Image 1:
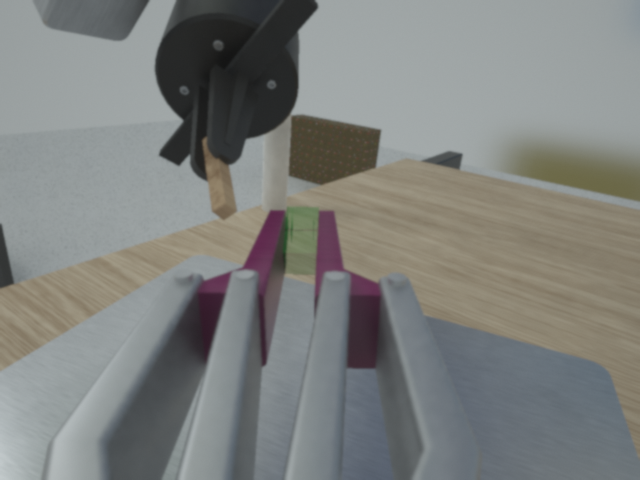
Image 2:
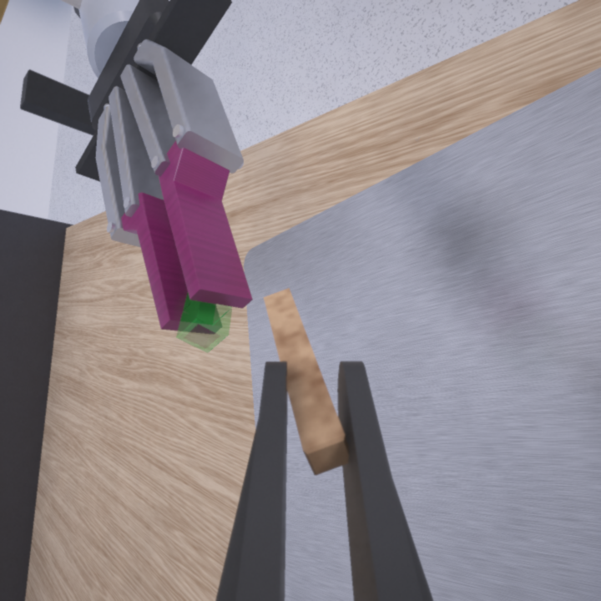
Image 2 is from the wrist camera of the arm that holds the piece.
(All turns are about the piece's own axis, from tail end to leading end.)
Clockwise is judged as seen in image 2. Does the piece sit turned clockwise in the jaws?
No
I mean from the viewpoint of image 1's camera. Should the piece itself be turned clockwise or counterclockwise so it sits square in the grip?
Counterclockwise
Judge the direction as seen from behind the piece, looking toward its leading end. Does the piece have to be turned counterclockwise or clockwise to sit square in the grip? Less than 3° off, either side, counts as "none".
Clockwise
